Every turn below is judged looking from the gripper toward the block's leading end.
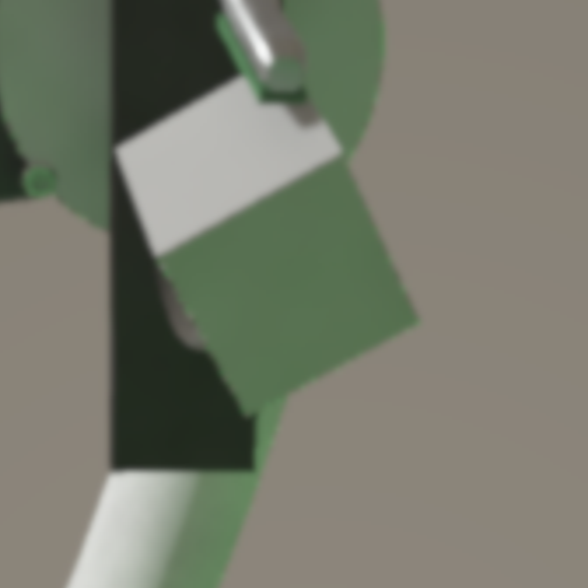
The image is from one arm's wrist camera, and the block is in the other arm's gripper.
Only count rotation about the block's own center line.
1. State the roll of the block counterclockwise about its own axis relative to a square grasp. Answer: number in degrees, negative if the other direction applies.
-30
